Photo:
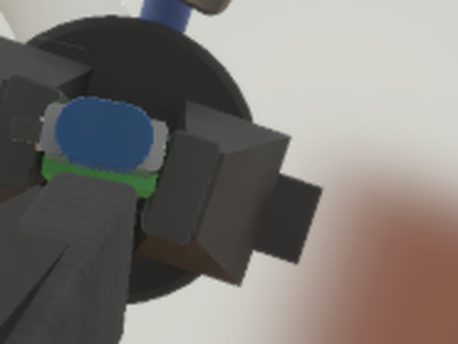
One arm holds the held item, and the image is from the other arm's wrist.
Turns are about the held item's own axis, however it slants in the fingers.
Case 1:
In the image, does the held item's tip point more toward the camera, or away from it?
Toward

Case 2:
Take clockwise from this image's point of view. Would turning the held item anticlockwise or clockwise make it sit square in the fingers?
Clockwise

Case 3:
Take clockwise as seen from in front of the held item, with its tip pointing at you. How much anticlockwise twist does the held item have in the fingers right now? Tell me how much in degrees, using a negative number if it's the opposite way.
9
